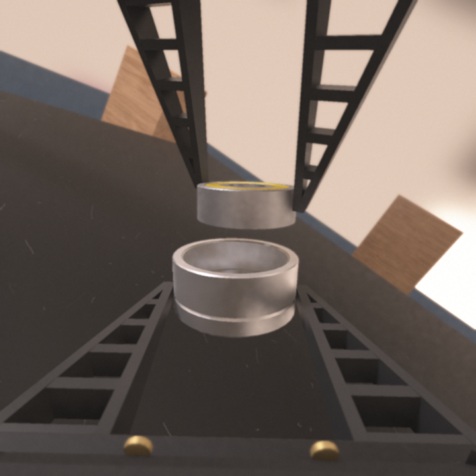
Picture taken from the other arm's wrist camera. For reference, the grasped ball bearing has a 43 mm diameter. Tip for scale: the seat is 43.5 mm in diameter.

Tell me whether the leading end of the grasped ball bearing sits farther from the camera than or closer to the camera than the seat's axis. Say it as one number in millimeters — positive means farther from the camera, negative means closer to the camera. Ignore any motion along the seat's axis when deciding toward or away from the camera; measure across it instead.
+12.3
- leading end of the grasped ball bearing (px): (246,218)
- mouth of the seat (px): (235,253)
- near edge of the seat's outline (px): (234,272)
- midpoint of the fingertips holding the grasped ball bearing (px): (247,197)
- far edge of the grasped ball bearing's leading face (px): (245,210)
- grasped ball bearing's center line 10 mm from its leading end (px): (246,195)
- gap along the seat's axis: 12.8 mm
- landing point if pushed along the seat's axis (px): (245,246)
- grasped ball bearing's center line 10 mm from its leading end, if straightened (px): (246,195)
